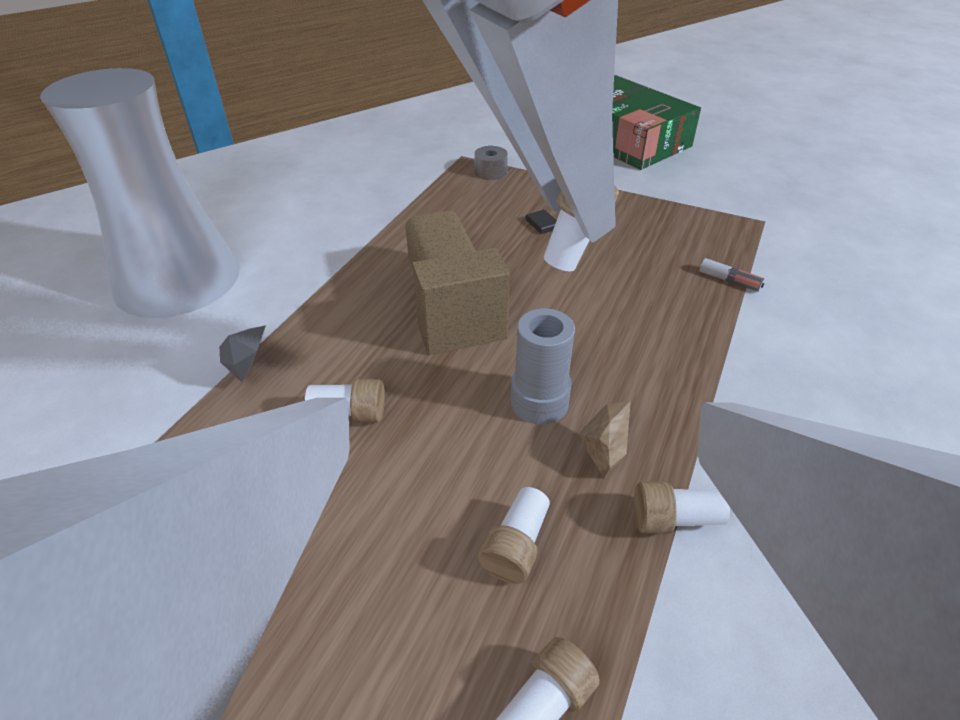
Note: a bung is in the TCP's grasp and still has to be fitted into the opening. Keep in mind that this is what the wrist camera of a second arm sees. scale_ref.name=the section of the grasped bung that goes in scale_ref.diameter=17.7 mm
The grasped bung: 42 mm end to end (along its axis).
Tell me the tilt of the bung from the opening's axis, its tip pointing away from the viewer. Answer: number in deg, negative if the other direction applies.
-13
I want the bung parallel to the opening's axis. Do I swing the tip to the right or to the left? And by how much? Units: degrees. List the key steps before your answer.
Tip at (559, 262)
20 mm back along its center line: (575, 224)
If it were straight, that would be at (562, 226)
The difference has a component of 12.6 px to the right
At about 2.18 px/mm, that's 12.6 / 2.18 = 5.8 mm
Its rear end leans asin(5.8 / 20) = 17° that way, so its tip points to the left
Answer: Right, 17°
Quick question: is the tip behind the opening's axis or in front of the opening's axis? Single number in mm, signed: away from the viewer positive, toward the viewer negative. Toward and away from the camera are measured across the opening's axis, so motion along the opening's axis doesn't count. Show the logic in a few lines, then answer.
Tip at (559, 262), opening at (546, 326)
Gap along the axis ≈ 44.3 mm
Pushed straight in, it lands at (552, 332)
Its miss has a component of 5.5 px toward the viewer
Scale that way ≈ 1.23 px/mm
Offset = 5.5 / 1.23 = 4.5 mm
Answer: -4.5
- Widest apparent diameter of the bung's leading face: 34 px
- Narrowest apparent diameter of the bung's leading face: 12 px
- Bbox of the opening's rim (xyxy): [528, 314, 563, 337]
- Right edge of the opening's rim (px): (563, 327)
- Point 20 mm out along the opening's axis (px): (548, 296)
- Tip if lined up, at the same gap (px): (552, 256)
